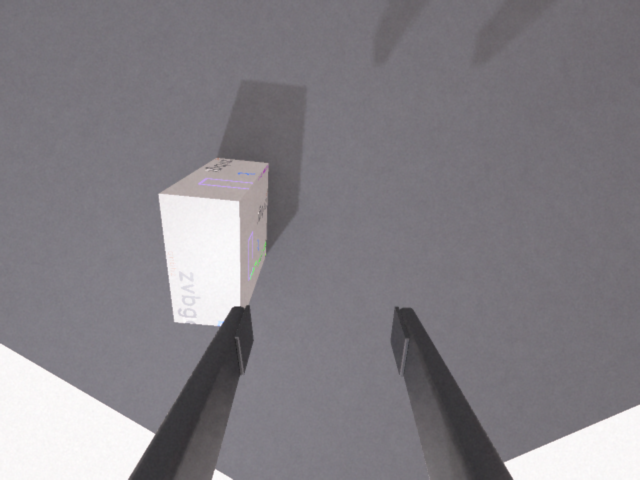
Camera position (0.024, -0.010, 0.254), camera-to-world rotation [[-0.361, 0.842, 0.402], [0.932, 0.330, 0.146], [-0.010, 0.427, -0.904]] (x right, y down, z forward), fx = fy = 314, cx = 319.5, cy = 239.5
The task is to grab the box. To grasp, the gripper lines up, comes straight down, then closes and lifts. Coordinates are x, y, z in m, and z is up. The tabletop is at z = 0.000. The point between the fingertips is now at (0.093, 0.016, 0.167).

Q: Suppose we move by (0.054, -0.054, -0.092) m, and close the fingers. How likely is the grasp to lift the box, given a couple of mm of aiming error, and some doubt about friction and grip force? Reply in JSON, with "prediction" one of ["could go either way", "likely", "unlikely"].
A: {"prediction": "likely"}

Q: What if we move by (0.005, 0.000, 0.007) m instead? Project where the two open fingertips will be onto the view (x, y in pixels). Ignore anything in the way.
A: (243, 348) and (390, 349)

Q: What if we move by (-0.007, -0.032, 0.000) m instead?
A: (162, 278) and (312, 279)
